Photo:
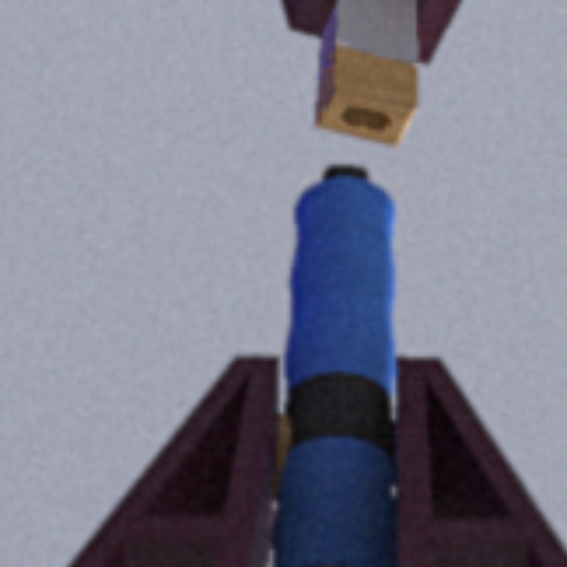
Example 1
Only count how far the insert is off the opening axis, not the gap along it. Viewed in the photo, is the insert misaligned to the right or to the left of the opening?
Left

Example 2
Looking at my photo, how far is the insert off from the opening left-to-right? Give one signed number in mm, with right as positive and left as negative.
-1.8 mm

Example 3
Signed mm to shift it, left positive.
-1.8 mm

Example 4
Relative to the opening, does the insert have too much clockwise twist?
No.

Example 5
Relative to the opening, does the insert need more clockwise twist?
Yes.

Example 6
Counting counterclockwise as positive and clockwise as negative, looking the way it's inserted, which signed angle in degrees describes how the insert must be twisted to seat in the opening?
-14°

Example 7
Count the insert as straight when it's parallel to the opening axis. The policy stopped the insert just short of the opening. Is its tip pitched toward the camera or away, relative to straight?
Its tip is pitched away from the camera.

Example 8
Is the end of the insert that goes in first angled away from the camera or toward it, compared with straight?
away
